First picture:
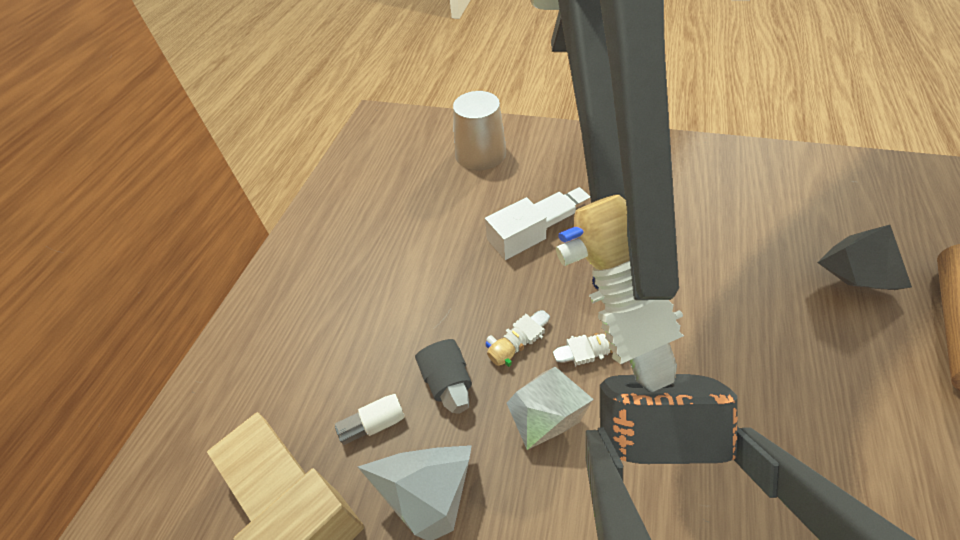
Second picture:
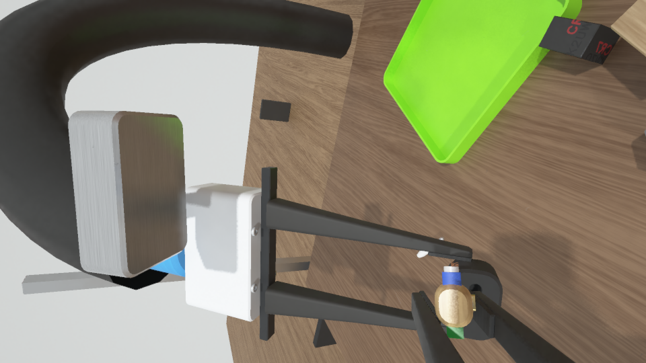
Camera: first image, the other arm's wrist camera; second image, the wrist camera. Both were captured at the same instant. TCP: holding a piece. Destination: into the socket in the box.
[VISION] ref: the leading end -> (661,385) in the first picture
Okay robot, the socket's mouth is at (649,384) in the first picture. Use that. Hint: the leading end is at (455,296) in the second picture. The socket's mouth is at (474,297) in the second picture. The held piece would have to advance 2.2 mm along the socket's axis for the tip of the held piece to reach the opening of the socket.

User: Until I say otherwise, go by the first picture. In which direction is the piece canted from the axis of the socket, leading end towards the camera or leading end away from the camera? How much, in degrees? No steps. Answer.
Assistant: 12 degrees away
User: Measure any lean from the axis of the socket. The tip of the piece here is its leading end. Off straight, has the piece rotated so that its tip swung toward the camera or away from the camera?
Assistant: Away from the camera
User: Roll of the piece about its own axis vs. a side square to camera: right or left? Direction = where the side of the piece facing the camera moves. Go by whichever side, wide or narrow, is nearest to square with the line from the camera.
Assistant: Right
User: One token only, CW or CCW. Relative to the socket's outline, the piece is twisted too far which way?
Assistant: CCW
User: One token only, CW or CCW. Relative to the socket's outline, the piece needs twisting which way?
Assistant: CW
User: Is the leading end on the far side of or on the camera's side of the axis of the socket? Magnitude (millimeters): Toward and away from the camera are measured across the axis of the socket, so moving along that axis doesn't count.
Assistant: 7.6 mm to the camera's side
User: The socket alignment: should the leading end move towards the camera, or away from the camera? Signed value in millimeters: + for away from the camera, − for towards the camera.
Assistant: 7.6
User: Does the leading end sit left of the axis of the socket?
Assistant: No
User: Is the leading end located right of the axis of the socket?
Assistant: Yes
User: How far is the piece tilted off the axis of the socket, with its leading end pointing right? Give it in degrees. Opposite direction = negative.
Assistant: 17
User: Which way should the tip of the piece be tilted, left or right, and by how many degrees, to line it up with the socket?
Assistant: Left, 17 degrees
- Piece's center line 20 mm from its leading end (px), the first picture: (635,311)
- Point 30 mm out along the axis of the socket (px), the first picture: (649,270)
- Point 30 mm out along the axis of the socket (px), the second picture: (483,333)
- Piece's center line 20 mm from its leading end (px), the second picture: (454,300)
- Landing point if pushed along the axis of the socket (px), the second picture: (455,294)
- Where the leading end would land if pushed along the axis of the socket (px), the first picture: (661,394)
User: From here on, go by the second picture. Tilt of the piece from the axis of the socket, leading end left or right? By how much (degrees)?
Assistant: 0 degrees
